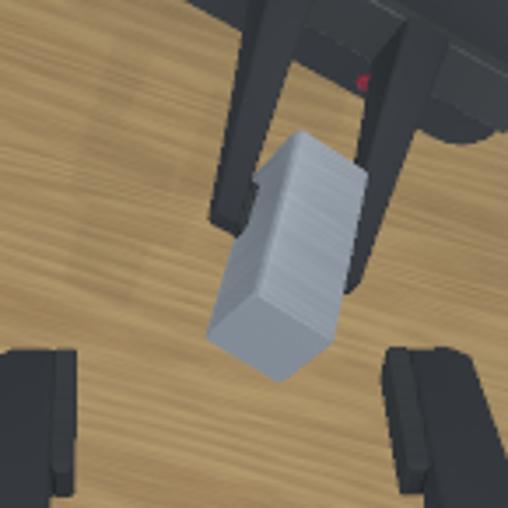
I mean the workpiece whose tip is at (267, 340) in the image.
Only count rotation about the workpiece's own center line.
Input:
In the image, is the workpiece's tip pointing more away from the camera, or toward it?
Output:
toward

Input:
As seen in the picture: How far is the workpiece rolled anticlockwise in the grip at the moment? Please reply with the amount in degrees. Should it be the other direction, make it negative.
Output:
-6
